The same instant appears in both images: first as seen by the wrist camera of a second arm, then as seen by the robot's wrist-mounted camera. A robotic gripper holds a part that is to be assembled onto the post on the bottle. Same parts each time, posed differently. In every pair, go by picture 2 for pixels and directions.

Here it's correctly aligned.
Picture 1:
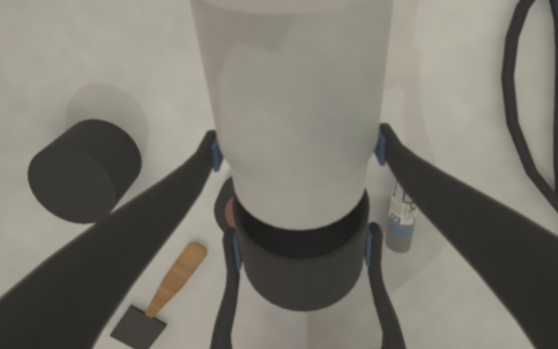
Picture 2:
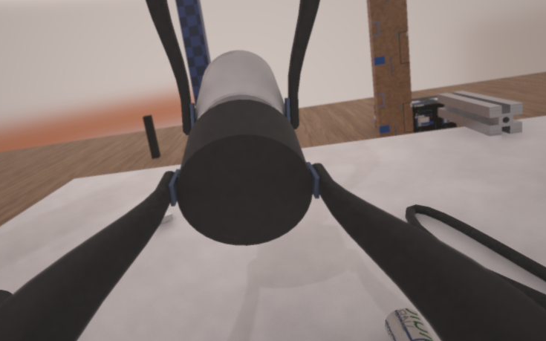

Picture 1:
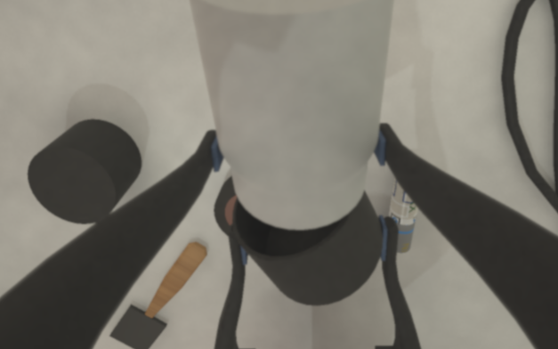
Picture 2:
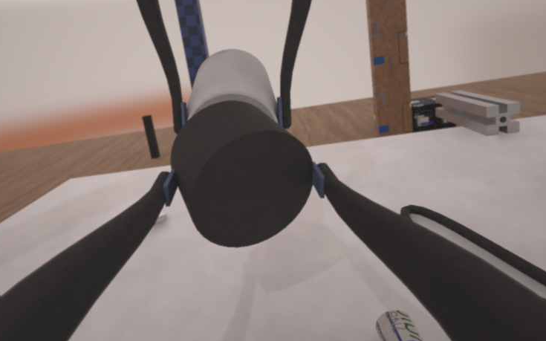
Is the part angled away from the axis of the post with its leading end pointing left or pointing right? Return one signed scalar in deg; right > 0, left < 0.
-21

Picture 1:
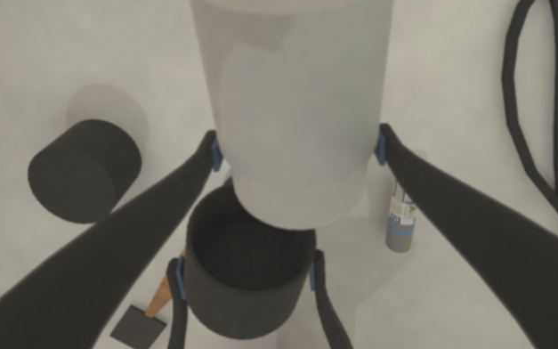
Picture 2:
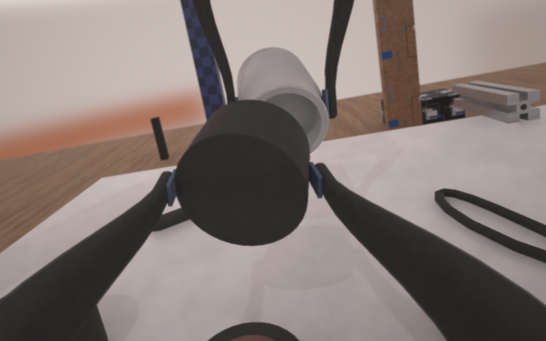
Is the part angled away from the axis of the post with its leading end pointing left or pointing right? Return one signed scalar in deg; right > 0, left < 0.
12

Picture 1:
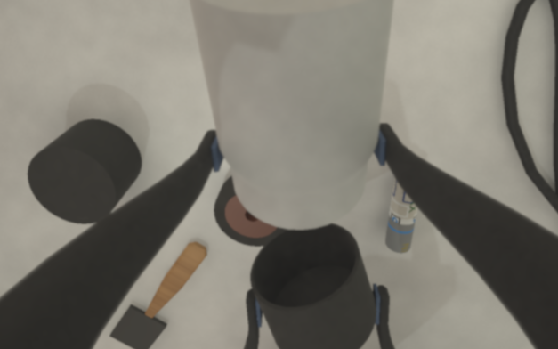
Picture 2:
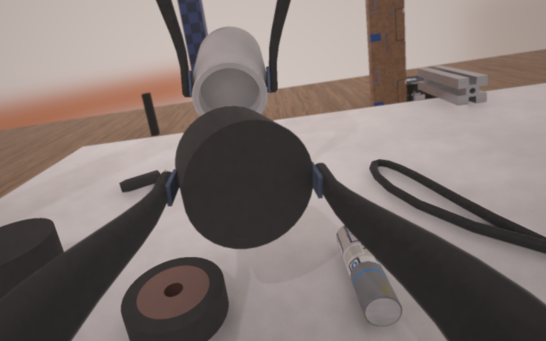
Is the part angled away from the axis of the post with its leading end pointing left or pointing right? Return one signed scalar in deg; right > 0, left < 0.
-13

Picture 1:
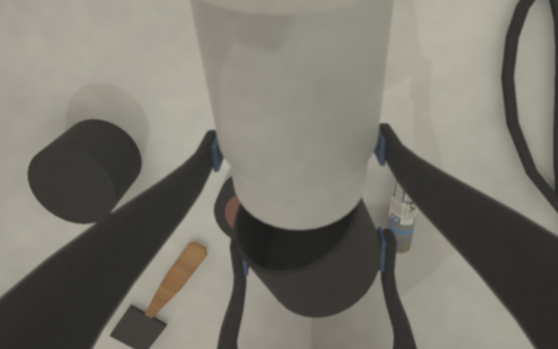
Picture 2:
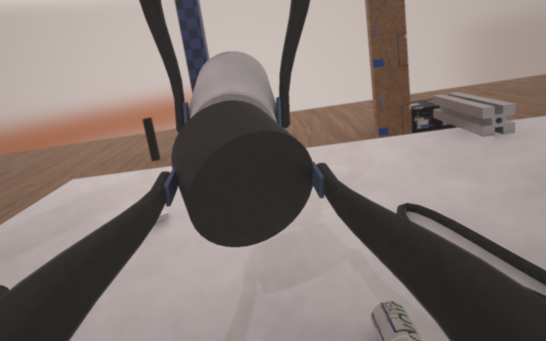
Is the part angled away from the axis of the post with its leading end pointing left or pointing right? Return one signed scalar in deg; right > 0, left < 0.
-19

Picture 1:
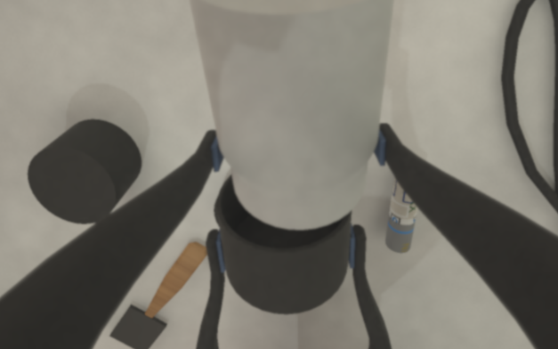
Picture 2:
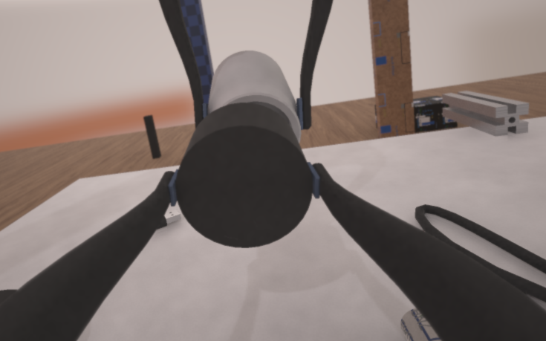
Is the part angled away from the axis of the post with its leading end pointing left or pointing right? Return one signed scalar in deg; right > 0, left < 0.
1
